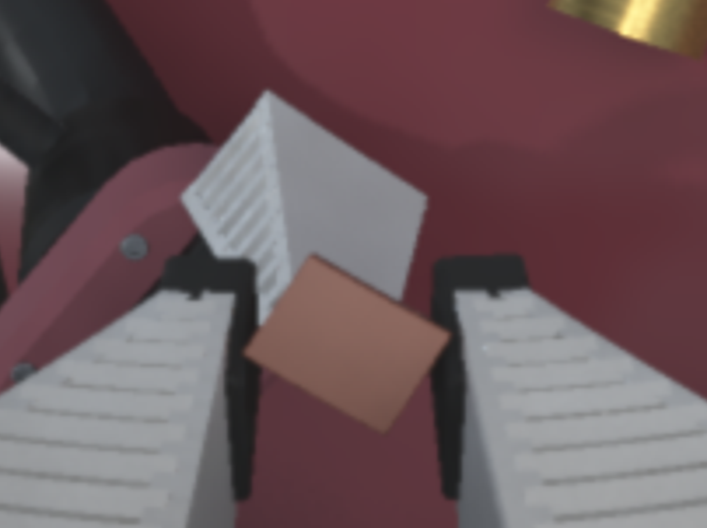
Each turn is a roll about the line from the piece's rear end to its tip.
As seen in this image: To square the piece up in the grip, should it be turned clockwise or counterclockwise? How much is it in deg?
32° counterclockwise
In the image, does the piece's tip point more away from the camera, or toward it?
Away
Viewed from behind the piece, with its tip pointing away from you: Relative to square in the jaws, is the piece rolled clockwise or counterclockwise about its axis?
Clockwise
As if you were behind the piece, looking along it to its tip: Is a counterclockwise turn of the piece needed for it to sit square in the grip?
Yes
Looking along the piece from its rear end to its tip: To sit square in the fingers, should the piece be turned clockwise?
No
